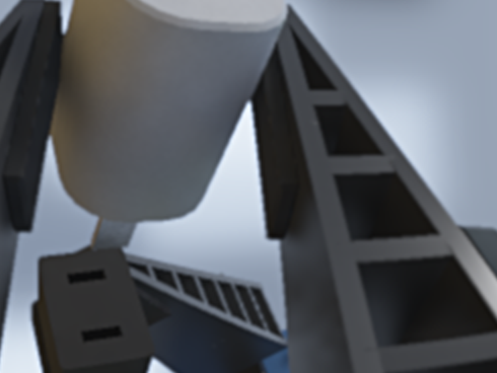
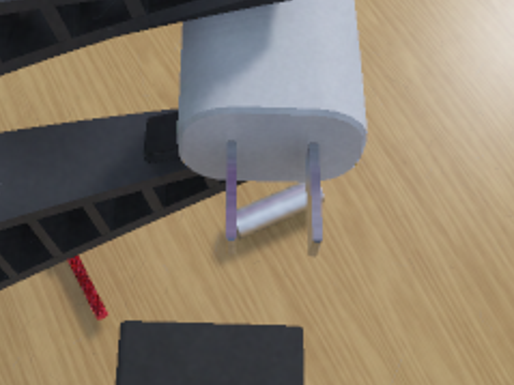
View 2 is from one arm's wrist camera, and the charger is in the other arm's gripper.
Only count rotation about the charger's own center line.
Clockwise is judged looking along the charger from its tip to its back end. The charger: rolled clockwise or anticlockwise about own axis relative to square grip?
clockwise
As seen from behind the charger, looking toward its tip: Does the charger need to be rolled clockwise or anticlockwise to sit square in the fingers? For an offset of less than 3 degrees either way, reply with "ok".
clockwise
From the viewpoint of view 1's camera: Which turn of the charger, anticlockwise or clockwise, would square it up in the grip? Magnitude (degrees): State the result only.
clockwise, 16.4 degrees
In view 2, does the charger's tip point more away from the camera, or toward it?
toward
